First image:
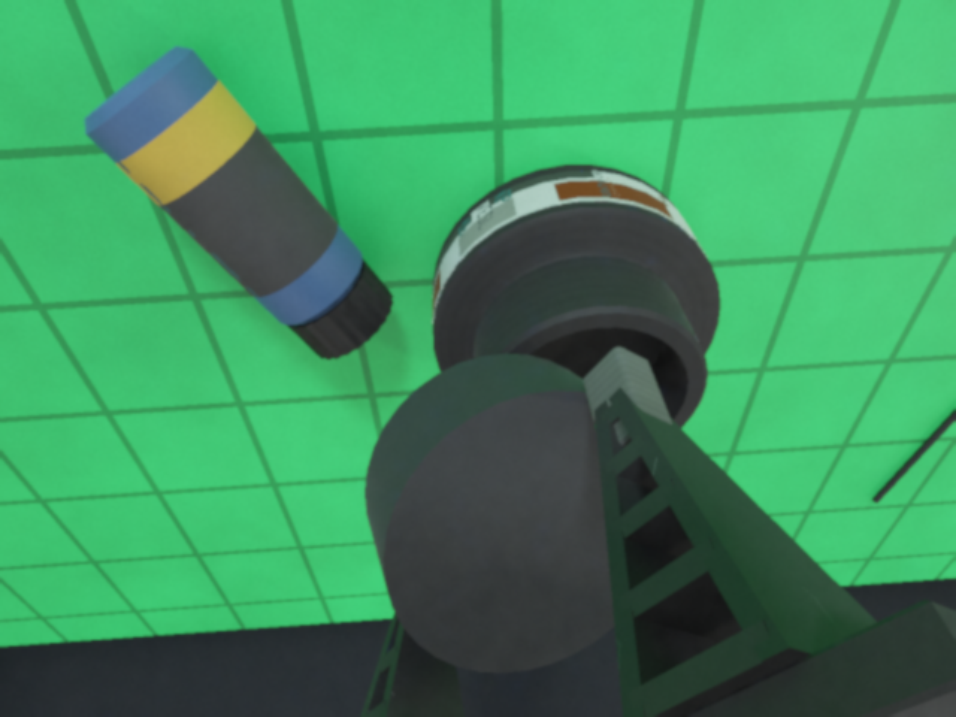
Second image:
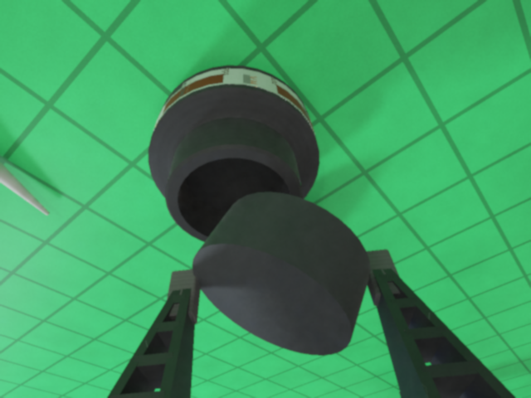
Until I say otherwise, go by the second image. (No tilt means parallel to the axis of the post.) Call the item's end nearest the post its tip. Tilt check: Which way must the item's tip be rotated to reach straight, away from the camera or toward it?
The tip must be rotated 2° away from the camera.
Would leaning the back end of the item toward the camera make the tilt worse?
No
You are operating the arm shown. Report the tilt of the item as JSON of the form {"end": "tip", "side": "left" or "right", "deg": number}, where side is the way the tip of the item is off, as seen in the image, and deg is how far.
{"end": "tip", "side": "right", "deg": 28}
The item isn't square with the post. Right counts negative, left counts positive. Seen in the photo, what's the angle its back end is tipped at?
28°
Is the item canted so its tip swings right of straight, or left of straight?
Right
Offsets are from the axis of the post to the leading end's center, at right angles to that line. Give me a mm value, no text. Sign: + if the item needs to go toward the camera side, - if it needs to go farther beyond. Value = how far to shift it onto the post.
13.4
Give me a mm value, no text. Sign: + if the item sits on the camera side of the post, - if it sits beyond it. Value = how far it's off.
-13.4
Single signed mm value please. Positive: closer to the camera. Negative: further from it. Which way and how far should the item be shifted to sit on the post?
13.4
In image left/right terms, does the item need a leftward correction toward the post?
Yes
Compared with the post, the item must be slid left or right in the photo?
Left
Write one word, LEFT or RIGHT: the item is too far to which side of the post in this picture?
RIGHT
